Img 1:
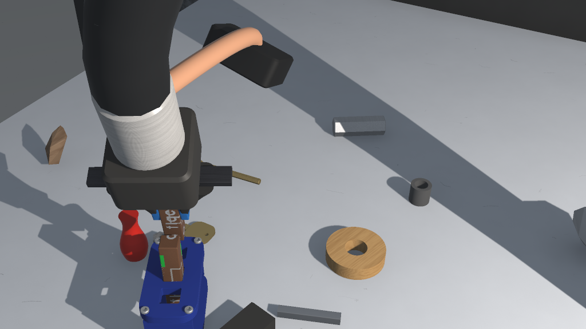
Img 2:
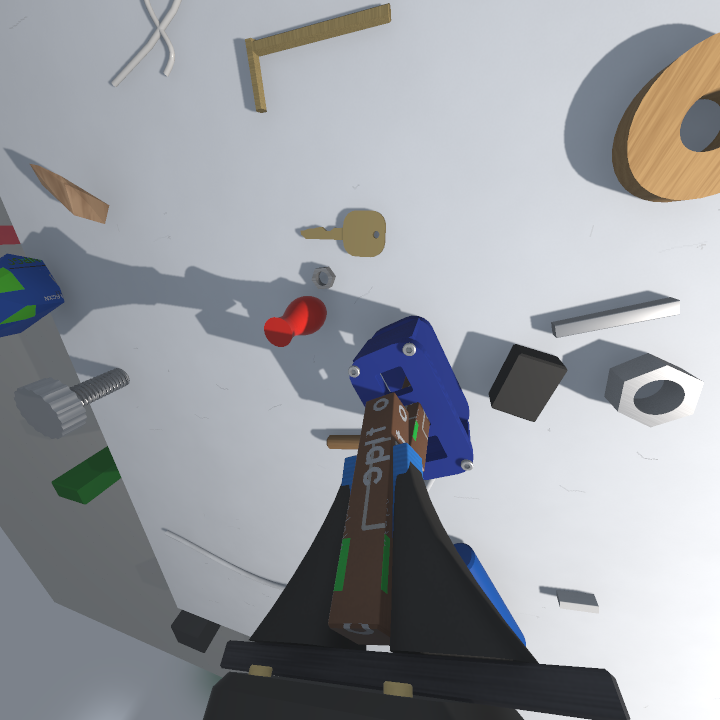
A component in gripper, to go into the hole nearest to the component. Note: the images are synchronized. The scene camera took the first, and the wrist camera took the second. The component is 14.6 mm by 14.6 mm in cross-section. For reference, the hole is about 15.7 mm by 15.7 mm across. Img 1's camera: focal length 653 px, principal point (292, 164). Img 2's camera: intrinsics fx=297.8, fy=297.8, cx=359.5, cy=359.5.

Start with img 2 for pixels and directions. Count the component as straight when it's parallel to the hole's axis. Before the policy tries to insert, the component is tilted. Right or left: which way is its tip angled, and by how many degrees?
Left, 10.5 degrees
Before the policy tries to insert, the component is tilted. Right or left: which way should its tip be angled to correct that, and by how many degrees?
Right, 10.5 degrees
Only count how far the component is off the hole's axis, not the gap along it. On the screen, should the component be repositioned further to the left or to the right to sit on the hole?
It should be repositioned further to the left.
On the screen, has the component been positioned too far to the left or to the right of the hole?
It has been positioned too far to the right.
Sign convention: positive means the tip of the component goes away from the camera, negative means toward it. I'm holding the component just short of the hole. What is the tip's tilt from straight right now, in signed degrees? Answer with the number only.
-10.0
